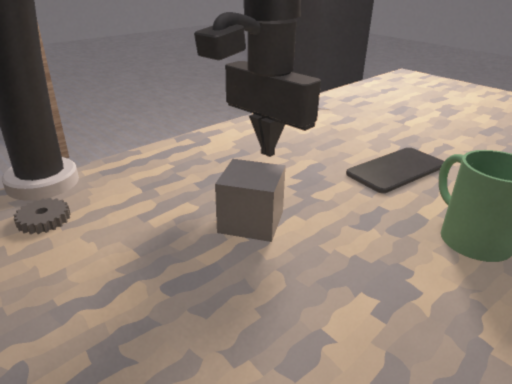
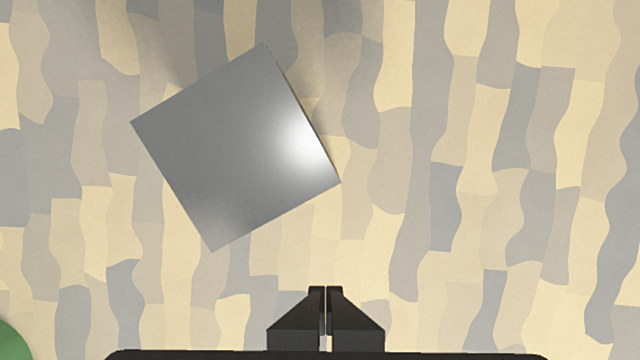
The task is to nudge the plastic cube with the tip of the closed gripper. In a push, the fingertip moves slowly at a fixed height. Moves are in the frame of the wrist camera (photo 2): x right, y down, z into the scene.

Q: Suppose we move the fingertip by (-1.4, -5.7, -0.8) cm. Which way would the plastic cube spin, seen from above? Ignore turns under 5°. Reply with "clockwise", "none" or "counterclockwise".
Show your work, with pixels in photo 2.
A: The push goes from (325, 295) to (294, 173).
In photo 2, it goes mostly up.
The center of mass is at (254, 149). Projected to the push's height, it's at (243, 151).
The push's line passes right of the center of mass.
Pushing up, right of the center of mass, turns it counterclockwise.
Answer: counterclockwise

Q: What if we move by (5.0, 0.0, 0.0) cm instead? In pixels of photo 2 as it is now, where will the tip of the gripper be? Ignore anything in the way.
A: (432, 295)

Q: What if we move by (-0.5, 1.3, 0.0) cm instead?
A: (315, 322)
